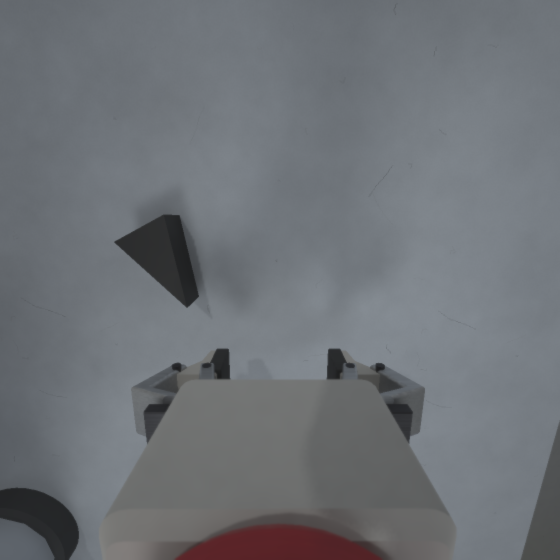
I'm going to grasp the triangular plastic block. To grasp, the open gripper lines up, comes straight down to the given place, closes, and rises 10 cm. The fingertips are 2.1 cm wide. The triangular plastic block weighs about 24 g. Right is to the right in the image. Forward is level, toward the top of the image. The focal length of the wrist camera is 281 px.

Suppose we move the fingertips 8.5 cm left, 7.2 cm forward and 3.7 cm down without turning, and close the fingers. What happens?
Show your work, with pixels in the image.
Open fingertips: (105, 238) and (192, 238)
Their height above the table: 1.0 cm
Way in: clear.
The fingers overlap it by 1.7 cm from their tips.
Width at the pads: 3.5 cm
Once gripped, the pads press on it about 5° from head-on.
Weight: about 24 g
Center of mass: (164, 253), 1.1 cm horizontally from the middle of where it's gripped
The pads can hold that.
Answer: It's held firmly, and lifts cleanly.

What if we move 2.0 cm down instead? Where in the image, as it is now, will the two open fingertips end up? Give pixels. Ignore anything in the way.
(235, 351) and (321, 351)

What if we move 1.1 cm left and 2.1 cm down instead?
(219, 350) and (305, 350)
